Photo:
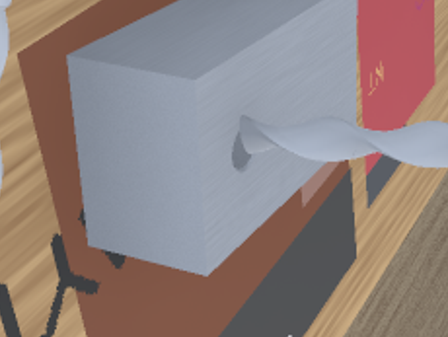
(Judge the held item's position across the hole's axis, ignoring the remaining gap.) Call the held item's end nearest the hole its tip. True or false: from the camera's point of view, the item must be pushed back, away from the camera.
True

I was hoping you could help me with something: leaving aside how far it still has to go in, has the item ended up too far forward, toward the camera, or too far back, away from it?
forward

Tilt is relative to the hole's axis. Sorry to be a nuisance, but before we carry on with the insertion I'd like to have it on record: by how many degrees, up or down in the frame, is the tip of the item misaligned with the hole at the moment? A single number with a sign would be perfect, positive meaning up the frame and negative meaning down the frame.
-7°

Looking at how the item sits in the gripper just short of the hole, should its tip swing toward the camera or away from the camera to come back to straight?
Its tip should swing 6° toward the camera.

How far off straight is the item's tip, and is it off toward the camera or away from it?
6°, away from the camera

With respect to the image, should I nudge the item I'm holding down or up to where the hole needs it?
down

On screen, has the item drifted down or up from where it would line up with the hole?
Up
